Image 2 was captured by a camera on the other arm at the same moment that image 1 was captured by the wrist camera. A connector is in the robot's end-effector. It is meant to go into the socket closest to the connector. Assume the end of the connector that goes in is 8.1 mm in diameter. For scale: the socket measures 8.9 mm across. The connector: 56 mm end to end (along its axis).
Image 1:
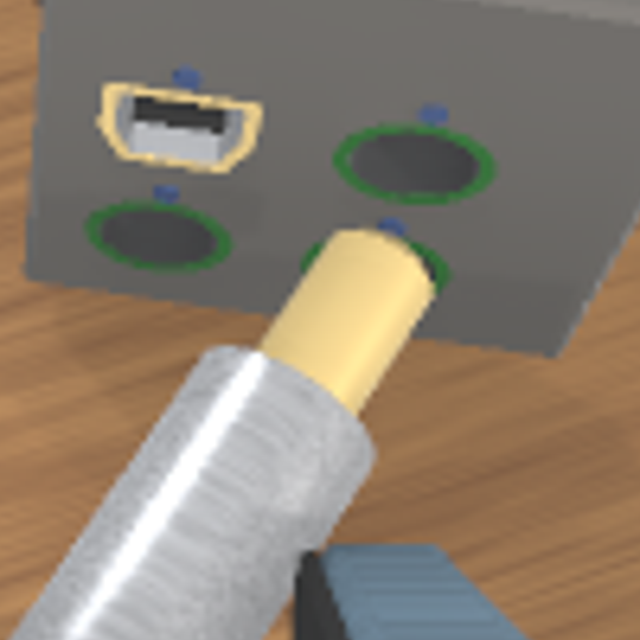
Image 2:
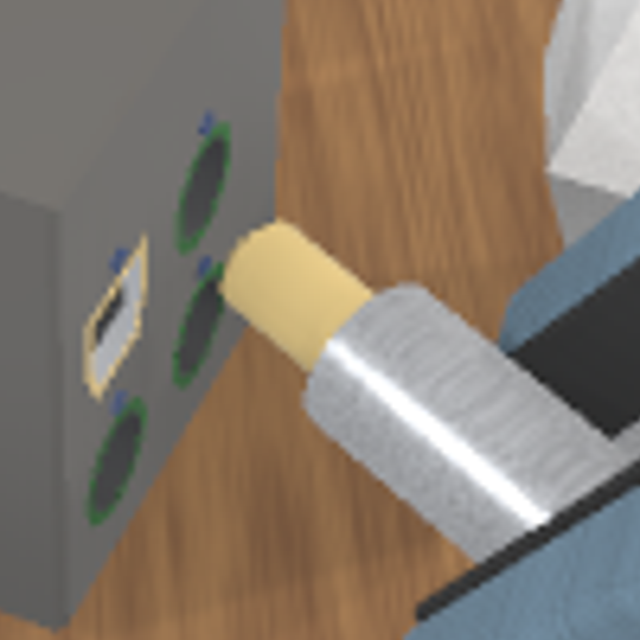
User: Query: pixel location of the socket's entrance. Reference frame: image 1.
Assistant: (414, 165)
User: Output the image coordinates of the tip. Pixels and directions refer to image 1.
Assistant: (389, 255)
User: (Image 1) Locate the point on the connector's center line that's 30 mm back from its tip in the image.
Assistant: (161, 603)
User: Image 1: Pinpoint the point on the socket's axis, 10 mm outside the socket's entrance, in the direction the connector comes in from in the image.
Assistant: (402, 296)
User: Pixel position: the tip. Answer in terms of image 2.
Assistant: (249, 255)
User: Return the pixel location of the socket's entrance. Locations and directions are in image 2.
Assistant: (203, 188)
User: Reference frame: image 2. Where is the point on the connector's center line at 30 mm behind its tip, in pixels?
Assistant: (512, 476)
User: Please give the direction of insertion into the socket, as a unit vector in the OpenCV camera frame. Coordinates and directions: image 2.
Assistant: [-0.90, -0.30, 0.31]
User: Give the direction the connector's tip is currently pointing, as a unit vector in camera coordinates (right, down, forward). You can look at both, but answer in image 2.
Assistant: [-0.64, -0.54, 0.55]
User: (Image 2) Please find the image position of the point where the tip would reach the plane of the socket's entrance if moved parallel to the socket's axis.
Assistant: (200, 239)
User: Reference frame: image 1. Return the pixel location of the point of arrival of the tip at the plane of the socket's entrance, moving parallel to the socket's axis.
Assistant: (395, 200)
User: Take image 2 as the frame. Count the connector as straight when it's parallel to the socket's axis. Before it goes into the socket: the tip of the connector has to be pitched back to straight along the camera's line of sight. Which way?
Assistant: Toward the lens
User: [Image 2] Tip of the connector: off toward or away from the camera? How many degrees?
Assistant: Away, 17°
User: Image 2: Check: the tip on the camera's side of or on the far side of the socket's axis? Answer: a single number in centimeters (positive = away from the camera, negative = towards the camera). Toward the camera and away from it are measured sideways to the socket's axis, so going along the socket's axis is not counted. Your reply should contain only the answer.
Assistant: 0.4
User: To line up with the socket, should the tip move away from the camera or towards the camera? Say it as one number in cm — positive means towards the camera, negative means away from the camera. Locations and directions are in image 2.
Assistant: 0.4
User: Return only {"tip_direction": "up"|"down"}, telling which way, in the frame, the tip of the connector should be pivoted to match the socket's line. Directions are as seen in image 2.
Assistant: {"tip_direction": "down"}
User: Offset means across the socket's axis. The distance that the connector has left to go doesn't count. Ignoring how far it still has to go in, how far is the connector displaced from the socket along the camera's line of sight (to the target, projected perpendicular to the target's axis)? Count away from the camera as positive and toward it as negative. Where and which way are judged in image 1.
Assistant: +5 mm
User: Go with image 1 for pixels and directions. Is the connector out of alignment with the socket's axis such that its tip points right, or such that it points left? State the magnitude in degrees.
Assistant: Right, 25°
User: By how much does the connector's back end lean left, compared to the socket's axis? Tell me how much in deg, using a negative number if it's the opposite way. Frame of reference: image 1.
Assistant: 25
